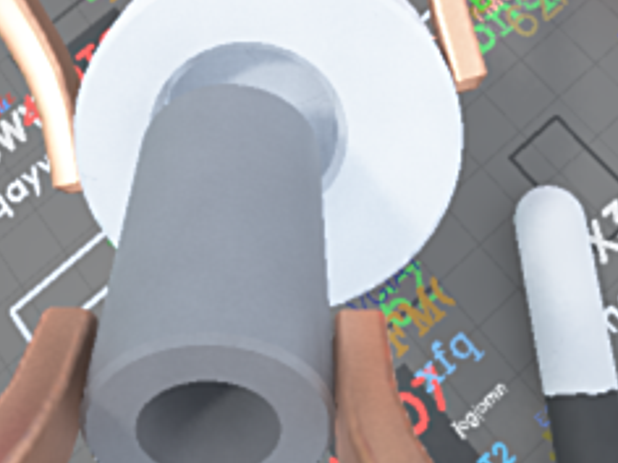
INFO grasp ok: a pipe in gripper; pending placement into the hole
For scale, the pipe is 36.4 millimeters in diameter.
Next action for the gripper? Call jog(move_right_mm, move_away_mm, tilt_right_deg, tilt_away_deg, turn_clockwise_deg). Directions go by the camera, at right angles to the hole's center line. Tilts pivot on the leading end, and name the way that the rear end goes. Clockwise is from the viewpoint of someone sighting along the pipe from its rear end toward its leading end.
jog(3.0, -1.8, -3, -12, 0)
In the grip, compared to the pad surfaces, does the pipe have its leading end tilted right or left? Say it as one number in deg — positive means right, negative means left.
-1
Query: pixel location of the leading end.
[230, 159]
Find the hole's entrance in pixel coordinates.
[248, 136]
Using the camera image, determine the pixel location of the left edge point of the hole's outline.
[159, 122]
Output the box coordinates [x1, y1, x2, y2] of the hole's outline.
[158, 51, 337, 216]
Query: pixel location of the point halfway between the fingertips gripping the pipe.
[216, 340]
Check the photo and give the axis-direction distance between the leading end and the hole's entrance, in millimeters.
9 mm
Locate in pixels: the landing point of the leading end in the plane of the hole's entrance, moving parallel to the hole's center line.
[233, 141]
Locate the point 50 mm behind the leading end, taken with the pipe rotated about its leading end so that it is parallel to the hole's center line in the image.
[205, 303]
